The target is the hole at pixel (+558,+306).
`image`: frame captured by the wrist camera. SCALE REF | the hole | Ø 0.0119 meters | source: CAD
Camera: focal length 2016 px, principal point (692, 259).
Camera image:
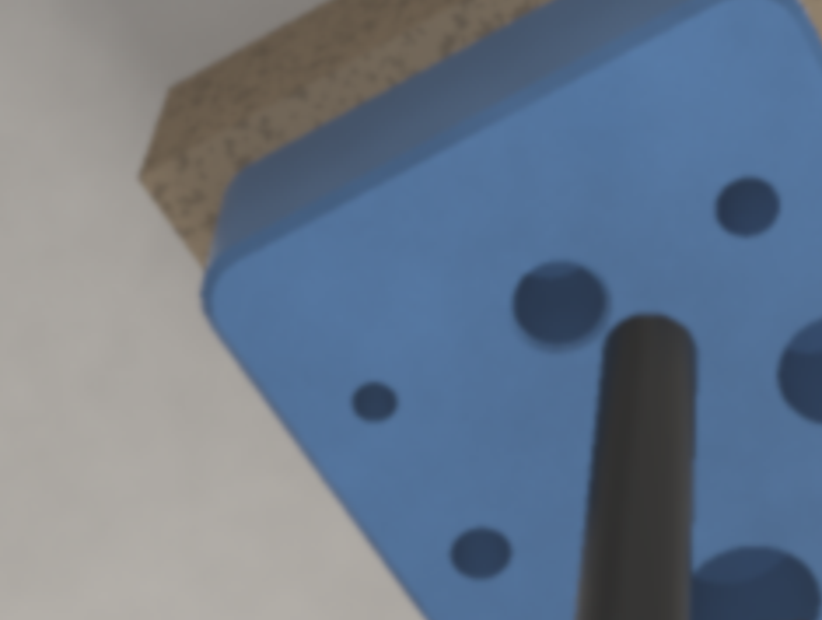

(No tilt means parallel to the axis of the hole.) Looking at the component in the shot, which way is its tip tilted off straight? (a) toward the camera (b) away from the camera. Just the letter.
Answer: a
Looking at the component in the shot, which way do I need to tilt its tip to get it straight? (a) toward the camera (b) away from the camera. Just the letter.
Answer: b
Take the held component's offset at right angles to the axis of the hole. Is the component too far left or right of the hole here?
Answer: right
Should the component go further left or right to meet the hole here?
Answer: left
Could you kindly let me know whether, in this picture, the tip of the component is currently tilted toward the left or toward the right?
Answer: The tip is tilted toward the right.
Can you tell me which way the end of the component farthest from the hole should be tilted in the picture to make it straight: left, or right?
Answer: Right
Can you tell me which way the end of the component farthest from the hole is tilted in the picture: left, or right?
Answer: Left
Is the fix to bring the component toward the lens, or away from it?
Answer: Away from the lens, 9 mm.
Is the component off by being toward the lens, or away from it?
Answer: Toward the lens, 9 mm.
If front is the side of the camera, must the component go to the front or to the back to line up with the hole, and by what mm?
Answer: To the back, 9 mm.
